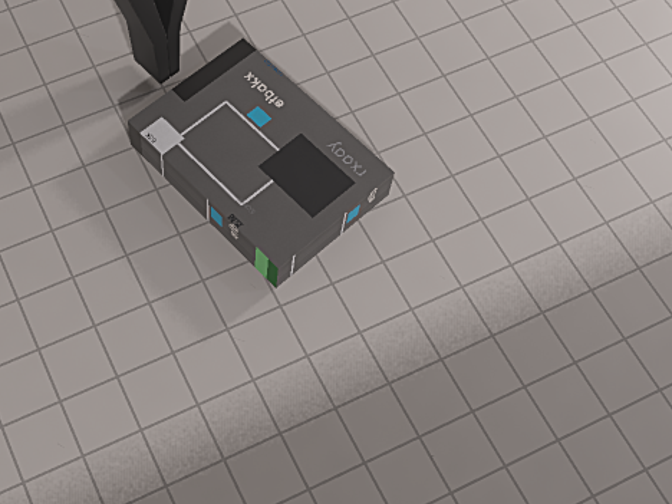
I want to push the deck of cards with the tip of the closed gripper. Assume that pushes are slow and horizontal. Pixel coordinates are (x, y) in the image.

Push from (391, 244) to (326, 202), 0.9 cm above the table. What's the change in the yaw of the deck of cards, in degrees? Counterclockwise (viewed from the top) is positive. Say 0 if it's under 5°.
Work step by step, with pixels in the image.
In the image, it goes mostly left.
The center of mass is at (258, 158).
The push's line passes through the center of mass.
Pushing left, through the center of mass, slides it with almost no turn.
Answer: 0
